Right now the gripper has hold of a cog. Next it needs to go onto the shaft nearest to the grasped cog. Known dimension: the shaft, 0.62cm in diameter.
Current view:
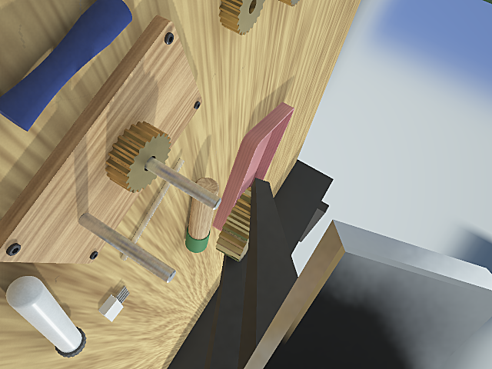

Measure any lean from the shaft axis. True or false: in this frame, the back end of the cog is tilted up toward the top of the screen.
True
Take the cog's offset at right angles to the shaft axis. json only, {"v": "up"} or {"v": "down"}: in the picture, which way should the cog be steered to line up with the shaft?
{"v": "up"}
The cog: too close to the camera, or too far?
Too far
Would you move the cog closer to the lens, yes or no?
Yes
